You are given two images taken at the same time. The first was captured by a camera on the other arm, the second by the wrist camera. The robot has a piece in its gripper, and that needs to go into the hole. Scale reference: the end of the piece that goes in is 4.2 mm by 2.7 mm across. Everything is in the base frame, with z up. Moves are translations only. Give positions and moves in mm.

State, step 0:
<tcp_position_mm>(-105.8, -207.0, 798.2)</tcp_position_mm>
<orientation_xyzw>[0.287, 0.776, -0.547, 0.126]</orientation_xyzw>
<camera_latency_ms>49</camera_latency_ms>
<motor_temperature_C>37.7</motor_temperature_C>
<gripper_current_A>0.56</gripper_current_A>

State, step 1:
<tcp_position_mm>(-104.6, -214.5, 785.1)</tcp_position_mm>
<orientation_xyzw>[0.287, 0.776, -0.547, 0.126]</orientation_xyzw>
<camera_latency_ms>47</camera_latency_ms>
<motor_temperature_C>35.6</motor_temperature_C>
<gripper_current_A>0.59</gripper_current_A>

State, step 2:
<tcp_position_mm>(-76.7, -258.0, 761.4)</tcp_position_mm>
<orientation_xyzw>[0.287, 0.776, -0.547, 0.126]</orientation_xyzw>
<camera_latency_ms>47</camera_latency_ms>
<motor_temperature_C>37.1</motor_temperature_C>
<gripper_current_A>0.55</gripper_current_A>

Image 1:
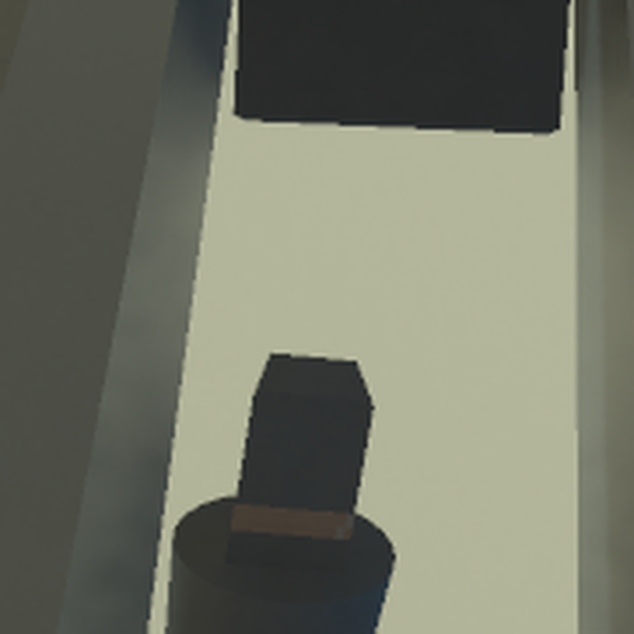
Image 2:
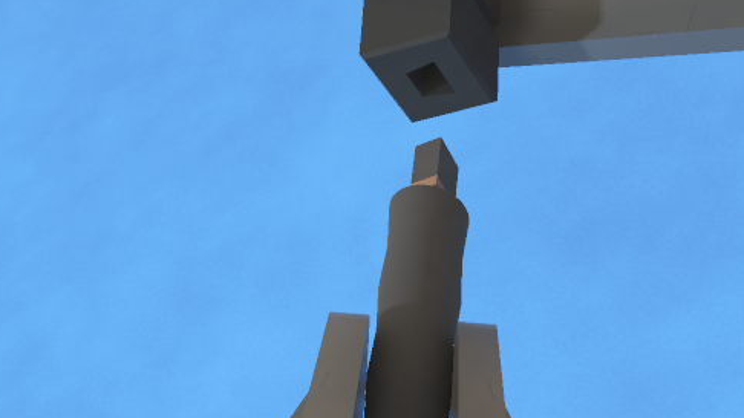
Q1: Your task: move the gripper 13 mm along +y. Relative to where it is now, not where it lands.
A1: (0.0, 13.0, 0.0)
